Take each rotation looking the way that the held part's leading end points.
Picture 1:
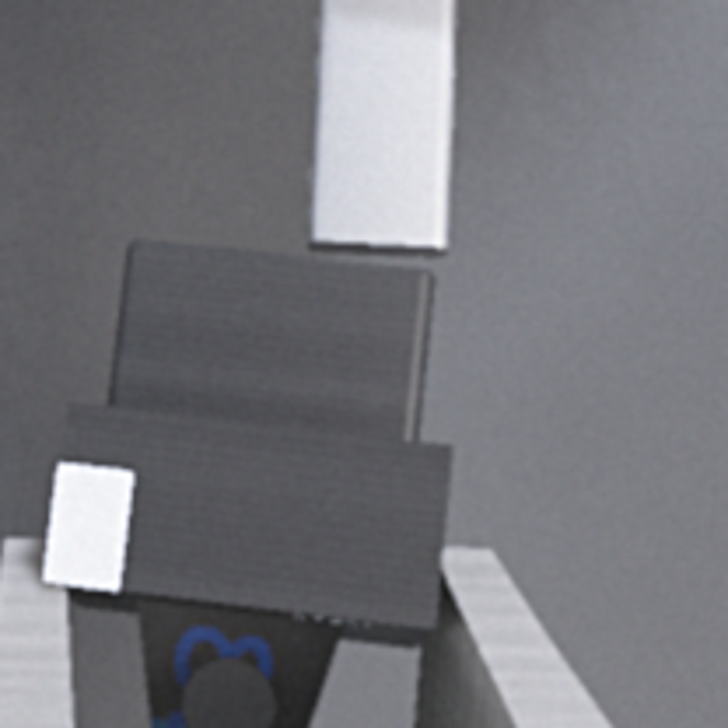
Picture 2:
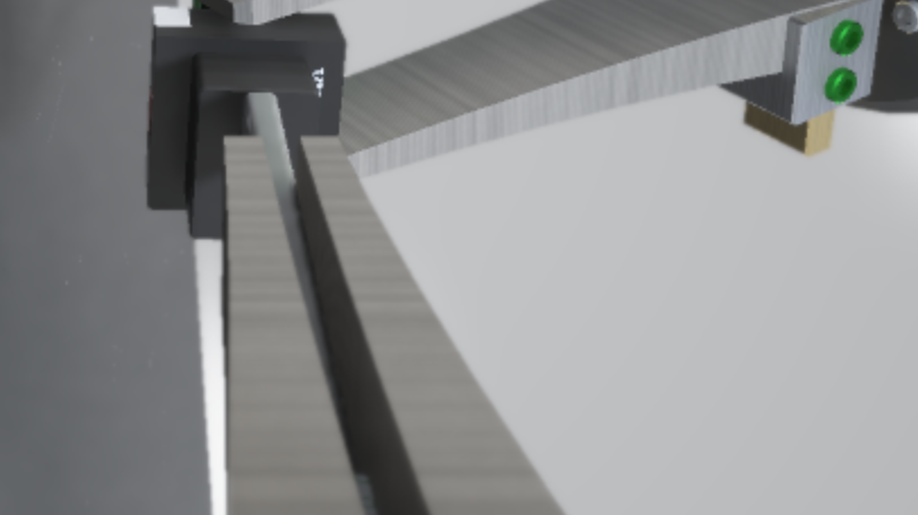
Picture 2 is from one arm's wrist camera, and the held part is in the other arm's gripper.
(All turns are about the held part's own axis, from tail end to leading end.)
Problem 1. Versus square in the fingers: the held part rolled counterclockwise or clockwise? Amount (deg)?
counterclockwise, 7°
